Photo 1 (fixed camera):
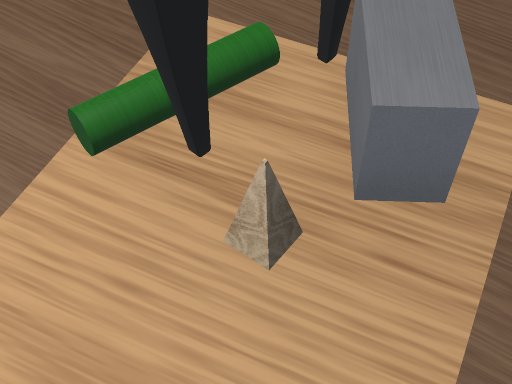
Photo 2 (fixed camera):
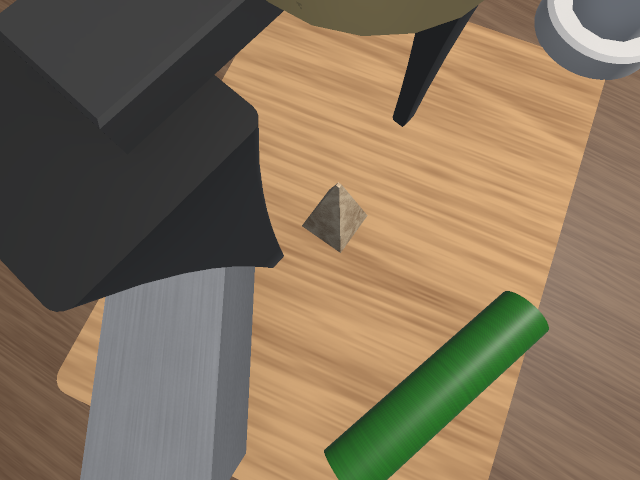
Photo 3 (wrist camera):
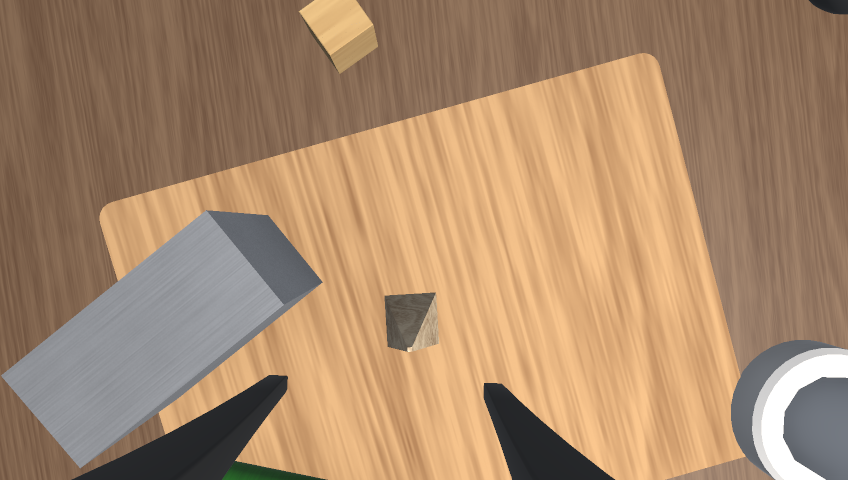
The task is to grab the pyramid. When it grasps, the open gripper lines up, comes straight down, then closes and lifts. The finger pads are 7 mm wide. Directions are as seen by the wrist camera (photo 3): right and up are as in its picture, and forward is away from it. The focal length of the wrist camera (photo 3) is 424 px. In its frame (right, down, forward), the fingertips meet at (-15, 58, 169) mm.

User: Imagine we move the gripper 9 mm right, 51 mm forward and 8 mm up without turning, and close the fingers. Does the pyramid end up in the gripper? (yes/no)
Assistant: yes

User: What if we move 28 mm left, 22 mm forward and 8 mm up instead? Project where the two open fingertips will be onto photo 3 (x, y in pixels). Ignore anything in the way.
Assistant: (241, 348) and (414, 354)

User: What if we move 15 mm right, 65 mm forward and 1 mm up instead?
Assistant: (352, 340) and (494, 346)

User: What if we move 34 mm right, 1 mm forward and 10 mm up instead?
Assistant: (372, 357) and (567, 364)

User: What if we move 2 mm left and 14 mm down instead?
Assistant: (282, 416) and (478, 423)
